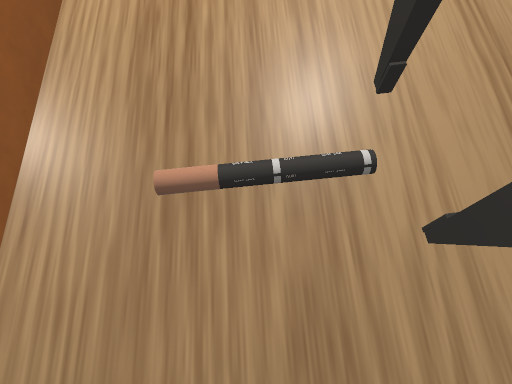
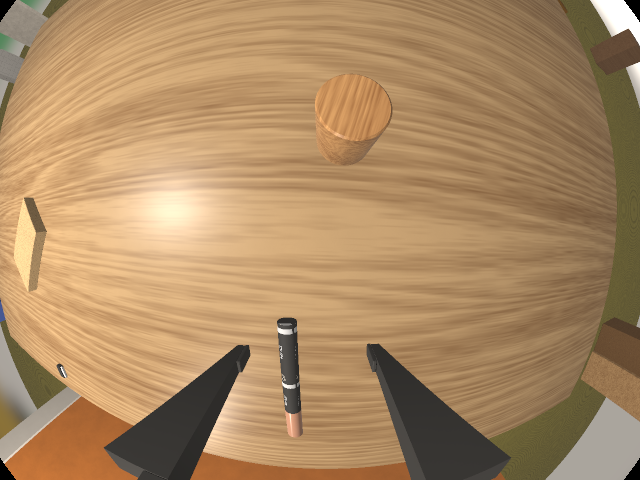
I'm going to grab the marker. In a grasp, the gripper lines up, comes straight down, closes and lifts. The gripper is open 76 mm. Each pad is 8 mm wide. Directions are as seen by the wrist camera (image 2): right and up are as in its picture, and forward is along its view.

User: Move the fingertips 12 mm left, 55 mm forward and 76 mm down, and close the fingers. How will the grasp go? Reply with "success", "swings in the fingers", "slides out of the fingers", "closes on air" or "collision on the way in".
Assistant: success

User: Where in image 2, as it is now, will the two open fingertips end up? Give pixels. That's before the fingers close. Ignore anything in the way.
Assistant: (260, 391) and (338, 392)

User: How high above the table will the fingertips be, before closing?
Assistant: 3 mm

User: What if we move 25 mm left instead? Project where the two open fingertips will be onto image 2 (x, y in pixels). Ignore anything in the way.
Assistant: (216, 346) and (328, 350)
